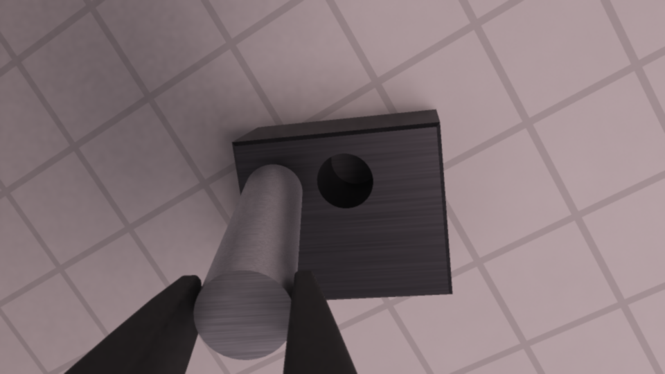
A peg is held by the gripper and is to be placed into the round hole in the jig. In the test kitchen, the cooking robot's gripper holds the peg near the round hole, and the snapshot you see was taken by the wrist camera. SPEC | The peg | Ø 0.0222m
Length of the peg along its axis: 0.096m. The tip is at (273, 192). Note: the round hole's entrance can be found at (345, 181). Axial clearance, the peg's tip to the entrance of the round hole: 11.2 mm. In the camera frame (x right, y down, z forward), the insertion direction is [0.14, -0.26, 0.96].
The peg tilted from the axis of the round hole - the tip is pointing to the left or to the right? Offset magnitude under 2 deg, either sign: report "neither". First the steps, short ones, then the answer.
Tip at (273, 192)
50 mm back along its center line: (262, 240)
If it were straight, that would be at (233, 236)
The difference has a component of 28.1 px to the right
At about 3.23 px/mm, that's 28.1 / 3.23 = 8.7 mm
Its back end leans asin(8.7 / 50) = 10° that way, so its tip points to the left
Answer: Left
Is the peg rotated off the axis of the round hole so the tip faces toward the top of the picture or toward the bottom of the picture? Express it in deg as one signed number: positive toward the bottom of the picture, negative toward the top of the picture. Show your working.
Tip at (273, 192)
50 mm back along its center line: (262, 240)
If it were straight, that would be at (233, 236)
The difference has a component of 3.1 px toward the bottom of the picture
At about 3.14 px/mm, that's 3.1 / 3.14 = 1.0 mm
Its back end leans asin(1.0 / 50) = 1° that way, so its tip points toward the top of the picture
Answer: -1
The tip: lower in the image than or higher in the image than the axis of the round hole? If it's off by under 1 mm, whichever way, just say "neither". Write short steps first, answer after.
Tip at (273, 192), round hole at (345, 181)
Gap along the axis ≈ 11.2 mm
Pushed straight in, it lands at (280, 185)
Its miss has a component of 6.0 px toward the bottom of the picture
Scale that way ≈ 2.41 px/mm
Offset = 6.0 / 2.41 = 2.5 mm
Answer: Lower
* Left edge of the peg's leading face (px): (244, 192)
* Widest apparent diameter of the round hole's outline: 57 px
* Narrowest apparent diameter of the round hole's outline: 54 px
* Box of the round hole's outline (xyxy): [317, 153, 373, 208]
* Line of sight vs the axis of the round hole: 16 deg
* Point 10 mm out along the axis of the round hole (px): (341, 187)
